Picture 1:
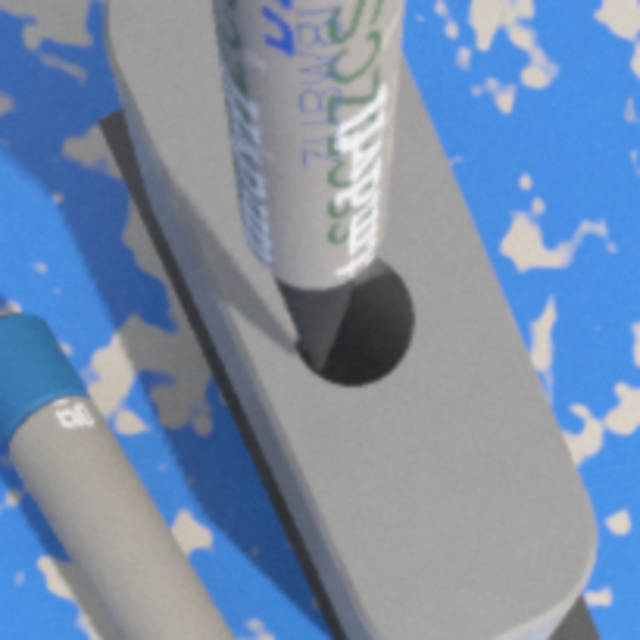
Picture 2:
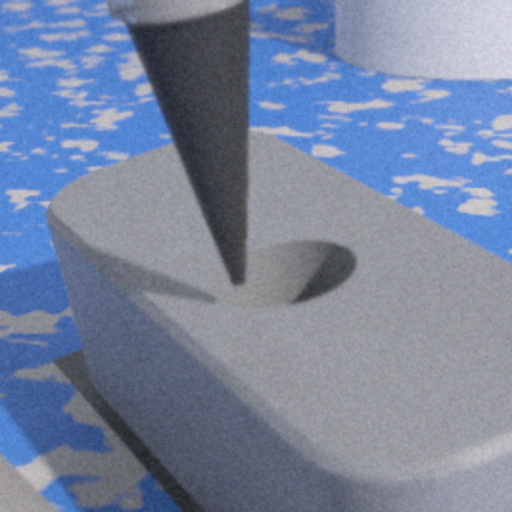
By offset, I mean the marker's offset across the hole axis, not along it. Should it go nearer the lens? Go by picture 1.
No
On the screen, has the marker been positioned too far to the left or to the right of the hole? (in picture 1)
It has been positioned too far to the left.
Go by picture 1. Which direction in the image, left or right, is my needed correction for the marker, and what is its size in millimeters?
Right, 3.9 mm
